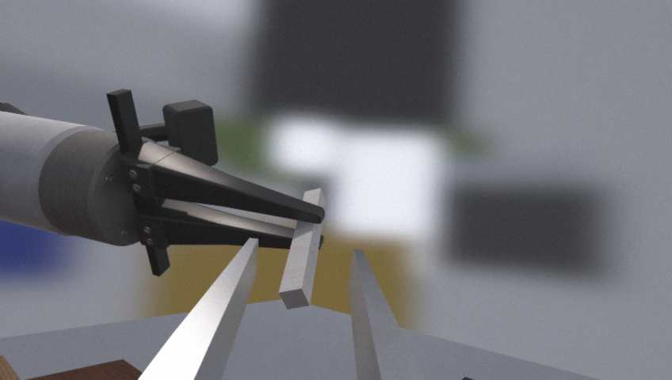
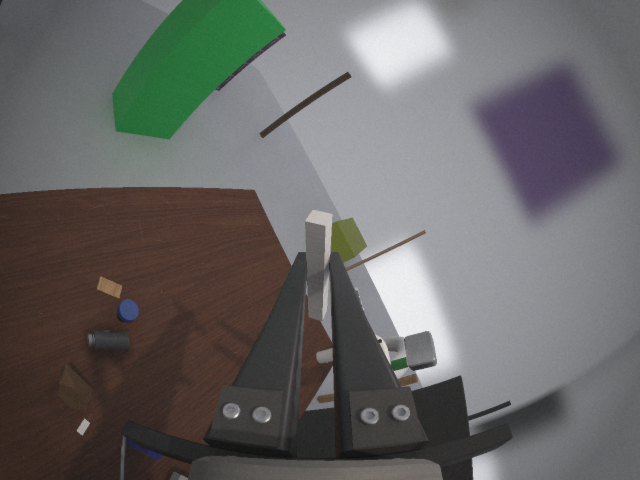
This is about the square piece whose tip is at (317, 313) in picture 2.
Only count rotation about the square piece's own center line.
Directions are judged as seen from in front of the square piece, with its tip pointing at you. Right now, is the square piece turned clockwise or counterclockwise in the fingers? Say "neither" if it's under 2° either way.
Counterclockwise
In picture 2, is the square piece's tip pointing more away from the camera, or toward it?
Away
